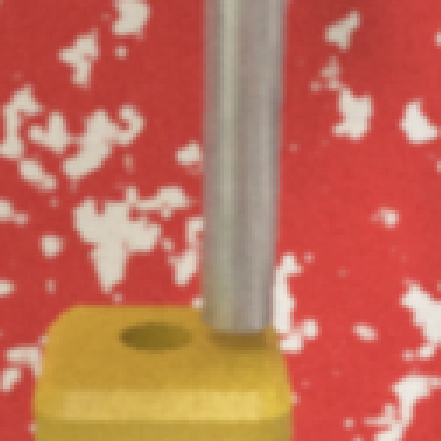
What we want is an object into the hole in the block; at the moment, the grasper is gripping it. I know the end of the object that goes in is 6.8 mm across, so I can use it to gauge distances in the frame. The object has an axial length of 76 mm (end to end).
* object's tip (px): (237, 317)
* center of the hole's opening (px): (156, 336)
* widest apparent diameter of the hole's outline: 74 px
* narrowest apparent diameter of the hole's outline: 29 px
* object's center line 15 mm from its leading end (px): (241, 160)
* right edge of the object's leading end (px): (274, 318)
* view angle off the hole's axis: 67.0 deg
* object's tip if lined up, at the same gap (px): (156, 311)
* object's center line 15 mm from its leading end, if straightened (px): (241, 160)
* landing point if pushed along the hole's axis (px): (237, 342)

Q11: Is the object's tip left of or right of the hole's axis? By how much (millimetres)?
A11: 8 mm right
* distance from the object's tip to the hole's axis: 8 mm
